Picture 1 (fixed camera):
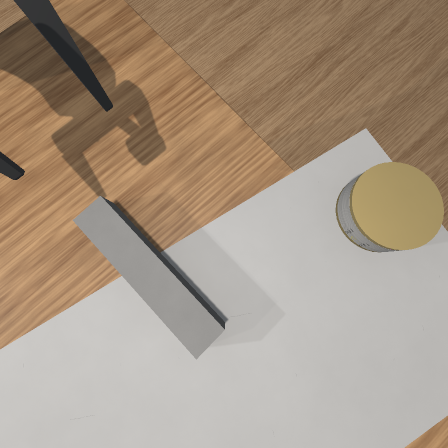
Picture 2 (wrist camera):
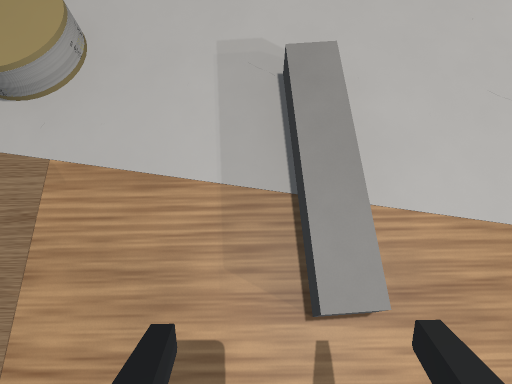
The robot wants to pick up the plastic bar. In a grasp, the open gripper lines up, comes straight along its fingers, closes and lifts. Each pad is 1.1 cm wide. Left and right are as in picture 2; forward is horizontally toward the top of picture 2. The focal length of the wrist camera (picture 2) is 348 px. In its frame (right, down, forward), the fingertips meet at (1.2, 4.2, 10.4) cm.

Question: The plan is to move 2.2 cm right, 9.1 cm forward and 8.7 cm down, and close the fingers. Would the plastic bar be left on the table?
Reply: No.
